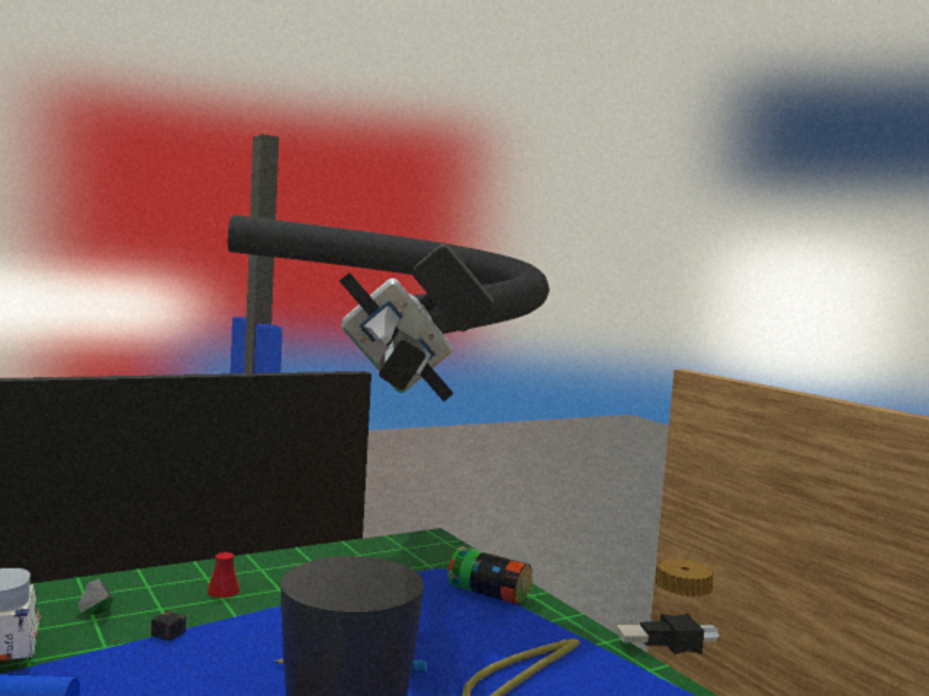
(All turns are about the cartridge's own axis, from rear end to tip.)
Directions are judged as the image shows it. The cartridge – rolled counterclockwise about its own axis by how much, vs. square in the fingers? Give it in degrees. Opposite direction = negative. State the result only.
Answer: 17
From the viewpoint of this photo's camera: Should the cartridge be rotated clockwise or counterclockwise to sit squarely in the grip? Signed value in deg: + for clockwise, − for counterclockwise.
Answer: 17
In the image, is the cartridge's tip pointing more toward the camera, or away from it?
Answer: toward
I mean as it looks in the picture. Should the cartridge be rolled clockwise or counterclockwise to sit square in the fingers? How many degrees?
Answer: 17° clockwise
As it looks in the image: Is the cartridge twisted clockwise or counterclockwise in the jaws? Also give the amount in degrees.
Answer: 17° counterclockwise
